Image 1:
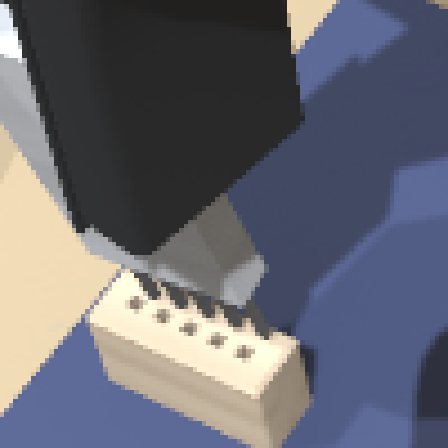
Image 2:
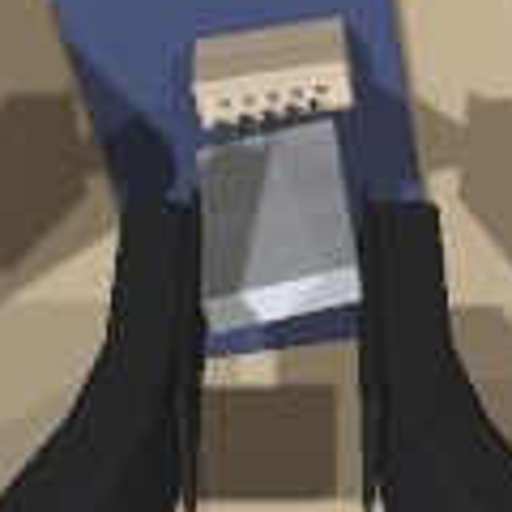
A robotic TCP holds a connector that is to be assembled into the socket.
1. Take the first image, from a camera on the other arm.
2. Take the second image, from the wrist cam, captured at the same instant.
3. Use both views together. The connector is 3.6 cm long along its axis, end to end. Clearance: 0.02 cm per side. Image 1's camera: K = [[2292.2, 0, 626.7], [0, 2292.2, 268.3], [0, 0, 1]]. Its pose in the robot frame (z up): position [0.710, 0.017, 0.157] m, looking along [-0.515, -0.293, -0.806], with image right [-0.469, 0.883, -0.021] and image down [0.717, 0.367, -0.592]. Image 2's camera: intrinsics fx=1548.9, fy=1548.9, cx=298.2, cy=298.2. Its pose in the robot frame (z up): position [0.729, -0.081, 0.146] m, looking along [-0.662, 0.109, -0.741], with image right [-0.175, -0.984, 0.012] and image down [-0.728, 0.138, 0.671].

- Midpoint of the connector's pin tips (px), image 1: [210, 314]
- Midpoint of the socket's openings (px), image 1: [190, 326]
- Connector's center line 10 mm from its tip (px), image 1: [168, 247]
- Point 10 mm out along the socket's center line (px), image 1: [166, 249]
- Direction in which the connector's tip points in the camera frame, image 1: [0.15, 0.51, 0.84]
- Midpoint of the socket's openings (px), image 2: [273, 97]
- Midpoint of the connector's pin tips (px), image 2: [265, 112]
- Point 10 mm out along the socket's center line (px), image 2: [273, 155]
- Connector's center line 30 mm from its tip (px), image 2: [280, 266]
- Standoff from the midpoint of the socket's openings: 0.6 mm
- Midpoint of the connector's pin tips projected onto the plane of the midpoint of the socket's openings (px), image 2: [265, 109]
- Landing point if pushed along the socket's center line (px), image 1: [211, 319]
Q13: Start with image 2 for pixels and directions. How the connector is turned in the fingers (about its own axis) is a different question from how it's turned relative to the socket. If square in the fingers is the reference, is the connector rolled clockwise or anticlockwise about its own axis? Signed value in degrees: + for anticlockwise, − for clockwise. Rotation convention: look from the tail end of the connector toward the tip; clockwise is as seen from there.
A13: 13
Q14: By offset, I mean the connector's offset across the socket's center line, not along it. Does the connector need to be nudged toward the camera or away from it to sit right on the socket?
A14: Toward it
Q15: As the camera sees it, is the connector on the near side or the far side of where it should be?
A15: the far side
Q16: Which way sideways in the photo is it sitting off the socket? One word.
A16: left
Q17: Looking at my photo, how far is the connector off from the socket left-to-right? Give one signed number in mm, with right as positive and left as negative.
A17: -0.8 mm
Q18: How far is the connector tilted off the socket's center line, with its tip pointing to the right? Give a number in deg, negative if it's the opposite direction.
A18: -3
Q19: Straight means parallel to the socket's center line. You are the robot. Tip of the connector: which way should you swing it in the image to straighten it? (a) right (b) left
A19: a
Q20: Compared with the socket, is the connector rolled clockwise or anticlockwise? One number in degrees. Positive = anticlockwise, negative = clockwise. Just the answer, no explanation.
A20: 3
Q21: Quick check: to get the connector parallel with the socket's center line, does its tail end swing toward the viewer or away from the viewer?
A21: Away
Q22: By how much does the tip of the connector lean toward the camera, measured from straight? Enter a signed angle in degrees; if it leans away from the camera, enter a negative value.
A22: -9°
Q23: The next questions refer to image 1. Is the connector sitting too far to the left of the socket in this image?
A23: No
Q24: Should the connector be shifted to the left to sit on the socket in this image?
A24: Yes
